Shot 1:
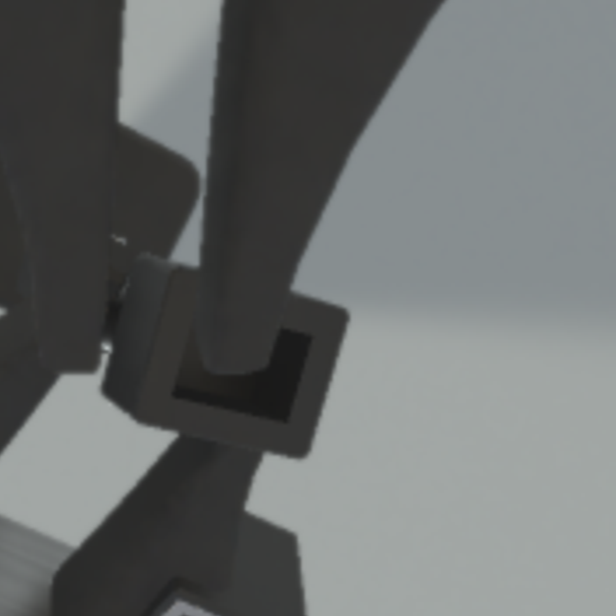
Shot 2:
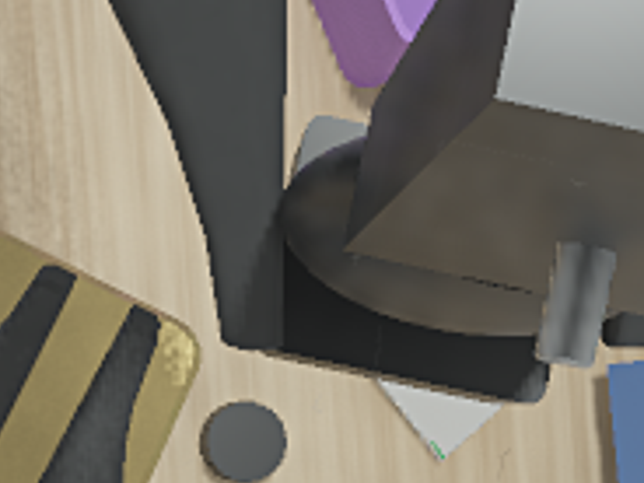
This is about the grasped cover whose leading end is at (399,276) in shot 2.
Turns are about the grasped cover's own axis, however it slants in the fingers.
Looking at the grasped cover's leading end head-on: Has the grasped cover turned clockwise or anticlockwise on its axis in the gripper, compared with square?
Anticlockwise

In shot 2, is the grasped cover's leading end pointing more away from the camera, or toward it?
Away
